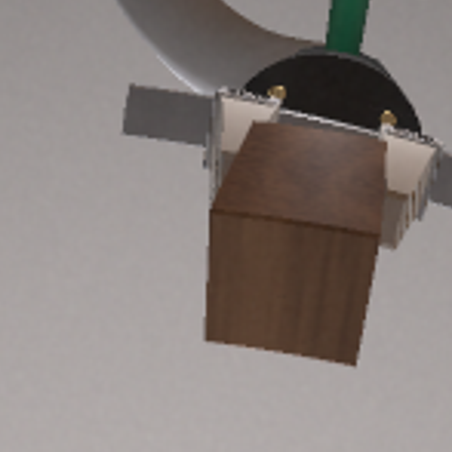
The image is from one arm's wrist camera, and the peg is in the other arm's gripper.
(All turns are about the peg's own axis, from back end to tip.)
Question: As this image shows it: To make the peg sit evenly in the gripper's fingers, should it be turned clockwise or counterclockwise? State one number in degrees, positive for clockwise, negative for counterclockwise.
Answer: +5
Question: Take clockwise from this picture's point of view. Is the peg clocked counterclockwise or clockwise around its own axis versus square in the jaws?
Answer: counterclockwise
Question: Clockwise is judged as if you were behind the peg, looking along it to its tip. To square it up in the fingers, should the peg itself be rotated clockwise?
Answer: no
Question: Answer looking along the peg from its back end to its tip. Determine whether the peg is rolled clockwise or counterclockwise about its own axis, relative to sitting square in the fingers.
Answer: clockwise
